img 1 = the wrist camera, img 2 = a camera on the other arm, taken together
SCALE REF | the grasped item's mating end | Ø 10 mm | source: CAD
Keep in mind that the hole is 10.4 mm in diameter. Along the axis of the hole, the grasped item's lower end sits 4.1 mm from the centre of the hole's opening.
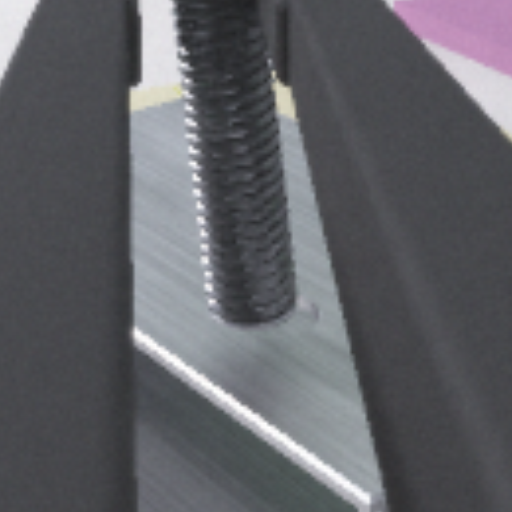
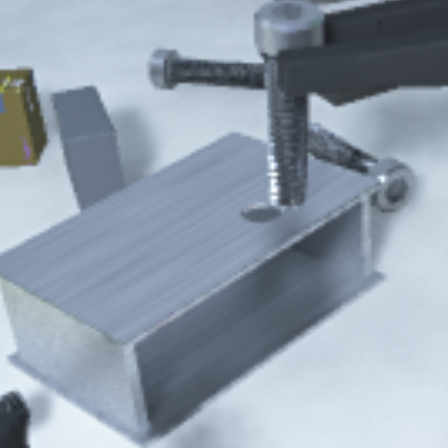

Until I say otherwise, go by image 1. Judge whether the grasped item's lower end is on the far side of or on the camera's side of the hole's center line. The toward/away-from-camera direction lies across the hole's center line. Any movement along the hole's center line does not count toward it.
camera's side
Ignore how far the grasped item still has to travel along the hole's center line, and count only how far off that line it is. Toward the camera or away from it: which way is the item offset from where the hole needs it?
Toward
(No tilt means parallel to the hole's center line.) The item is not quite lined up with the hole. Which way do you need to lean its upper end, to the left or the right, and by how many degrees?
To the right, 5°
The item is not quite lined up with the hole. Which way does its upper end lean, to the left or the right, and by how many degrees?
To the left, 5°
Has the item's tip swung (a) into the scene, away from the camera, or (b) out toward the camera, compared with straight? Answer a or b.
a
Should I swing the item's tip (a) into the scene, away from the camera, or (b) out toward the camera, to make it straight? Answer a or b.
b
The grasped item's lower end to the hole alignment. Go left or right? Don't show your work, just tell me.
right
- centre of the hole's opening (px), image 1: (273,312)
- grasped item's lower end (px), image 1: (253,307)
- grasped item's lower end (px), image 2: (286,198)
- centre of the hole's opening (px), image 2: (261,212)
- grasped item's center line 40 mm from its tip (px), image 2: (289,49)
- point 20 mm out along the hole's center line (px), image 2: (254,140)
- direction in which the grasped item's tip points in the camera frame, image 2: [0.03, 0.76, 0.65]
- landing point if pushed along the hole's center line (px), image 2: (287,212)
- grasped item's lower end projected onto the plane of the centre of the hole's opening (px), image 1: (253,342)
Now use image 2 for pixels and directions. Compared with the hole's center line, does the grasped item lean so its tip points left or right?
left
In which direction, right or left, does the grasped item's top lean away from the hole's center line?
right
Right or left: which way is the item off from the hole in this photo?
It's off to the right.
